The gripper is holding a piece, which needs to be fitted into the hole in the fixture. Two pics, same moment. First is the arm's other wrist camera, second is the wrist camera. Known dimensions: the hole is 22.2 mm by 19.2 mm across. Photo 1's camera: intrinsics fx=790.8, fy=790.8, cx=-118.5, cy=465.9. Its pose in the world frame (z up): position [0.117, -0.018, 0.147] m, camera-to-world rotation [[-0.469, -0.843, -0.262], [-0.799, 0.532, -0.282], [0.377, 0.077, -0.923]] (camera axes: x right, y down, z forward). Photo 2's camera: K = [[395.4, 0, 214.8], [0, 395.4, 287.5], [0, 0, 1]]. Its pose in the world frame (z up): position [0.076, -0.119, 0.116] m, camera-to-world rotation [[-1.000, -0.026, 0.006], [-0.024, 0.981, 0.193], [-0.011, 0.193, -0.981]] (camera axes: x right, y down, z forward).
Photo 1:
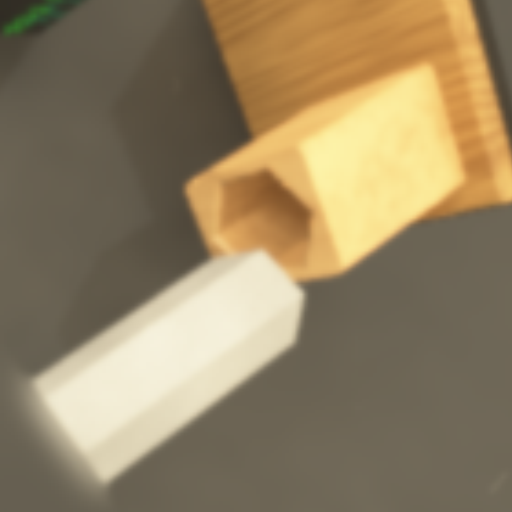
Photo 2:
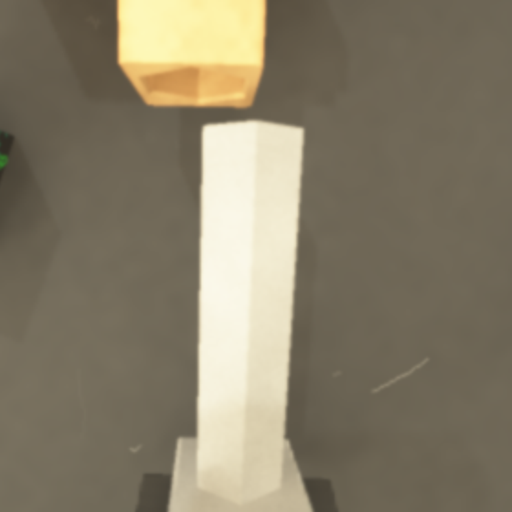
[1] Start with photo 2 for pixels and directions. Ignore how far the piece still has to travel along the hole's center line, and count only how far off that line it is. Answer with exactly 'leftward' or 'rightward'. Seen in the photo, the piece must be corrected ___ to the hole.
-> leftward
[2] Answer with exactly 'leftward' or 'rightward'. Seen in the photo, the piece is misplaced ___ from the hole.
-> rightward
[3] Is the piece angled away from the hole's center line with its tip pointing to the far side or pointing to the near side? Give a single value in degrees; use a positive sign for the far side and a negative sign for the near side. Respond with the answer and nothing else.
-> 0
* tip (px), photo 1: (253, 299)
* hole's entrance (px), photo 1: (259, 225)
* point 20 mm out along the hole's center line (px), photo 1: (187, 274)
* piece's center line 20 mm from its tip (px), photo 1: (181, 350)
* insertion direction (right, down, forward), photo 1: [0.80, -0.53, 0.28]
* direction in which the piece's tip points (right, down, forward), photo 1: [0.80, -0.53, 0.28]
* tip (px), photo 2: (250, 133)
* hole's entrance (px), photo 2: (195, 87)
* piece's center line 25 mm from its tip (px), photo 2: (245, 255)
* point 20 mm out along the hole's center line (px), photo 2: (194, 189)
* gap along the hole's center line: 8.5 mm
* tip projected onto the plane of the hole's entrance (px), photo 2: (252, 87)
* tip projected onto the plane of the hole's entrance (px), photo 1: (282, 278)
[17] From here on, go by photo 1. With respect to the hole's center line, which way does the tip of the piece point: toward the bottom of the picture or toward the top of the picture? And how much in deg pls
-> 0°
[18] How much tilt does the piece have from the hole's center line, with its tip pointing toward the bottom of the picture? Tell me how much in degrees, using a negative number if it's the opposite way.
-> 0
